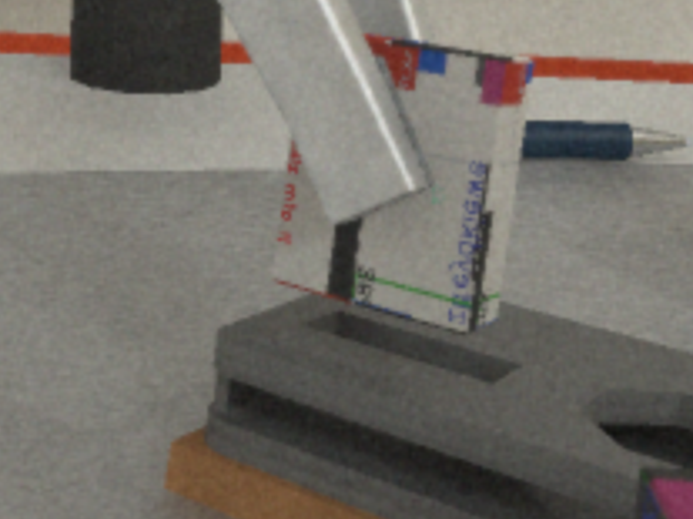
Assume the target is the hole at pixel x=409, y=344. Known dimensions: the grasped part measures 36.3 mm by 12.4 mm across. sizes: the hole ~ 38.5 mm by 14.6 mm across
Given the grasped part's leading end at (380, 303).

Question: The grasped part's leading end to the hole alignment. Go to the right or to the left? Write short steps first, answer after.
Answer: Leading end at (380, 303), hole at (409, 344)
Gap along the axis ≈ 12.9 mm
Pushed straight in, it lands at (371, 376)
Its miss has a component of 34.0 px to the left
Scale that way ≈ 5.69 px/mm
Offset = 34.0 / 5.69 = 6.0 mm
So: Right
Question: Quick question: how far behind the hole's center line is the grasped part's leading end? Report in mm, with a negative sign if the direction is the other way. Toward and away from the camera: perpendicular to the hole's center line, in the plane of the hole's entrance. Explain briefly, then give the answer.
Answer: Leading end at (380, 303), hole at (409, 344)
Gap along the axis ≈ 12.9 mm
Pushed straight in, it lands at (371, 376)
Its miss has a component of 37.5 px toward the viewer
Scale that way ≈ 1.8 px/mm
Offset = 37.5 / 1.8 = 20.8 mm
So: -20.8
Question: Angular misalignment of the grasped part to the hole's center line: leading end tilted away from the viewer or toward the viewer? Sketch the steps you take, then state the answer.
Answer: If it were straight, the grasped part would be seen about 74° from end-on
It's seen about 76° from end-on
Its tail end leans 76 - 74 = 2° away from the viewer, so its leading end points toward the viewer
So: Toward
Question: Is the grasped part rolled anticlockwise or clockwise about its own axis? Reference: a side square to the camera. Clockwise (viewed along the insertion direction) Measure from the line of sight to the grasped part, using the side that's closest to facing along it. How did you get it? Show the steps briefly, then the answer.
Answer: Across its leading end, its midline runs from (292, 278) to (477, 329)
Square to the camera, that would run from (279, 286) to (484, 320)
So it's rolled about 24° clockwise
So: Clockwise
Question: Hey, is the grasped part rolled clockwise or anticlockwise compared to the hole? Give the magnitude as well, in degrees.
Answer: 0°
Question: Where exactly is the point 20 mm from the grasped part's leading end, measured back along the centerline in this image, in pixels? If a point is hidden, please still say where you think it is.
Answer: (396, 187)
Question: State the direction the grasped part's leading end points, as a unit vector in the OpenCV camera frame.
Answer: [-0.12, 0.99, 0.08]
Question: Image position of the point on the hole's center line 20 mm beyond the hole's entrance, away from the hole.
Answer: (423, 240)
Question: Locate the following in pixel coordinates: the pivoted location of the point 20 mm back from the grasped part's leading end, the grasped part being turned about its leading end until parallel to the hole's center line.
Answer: (395, 188)
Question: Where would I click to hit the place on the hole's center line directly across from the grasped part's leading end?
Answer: (418, 277)
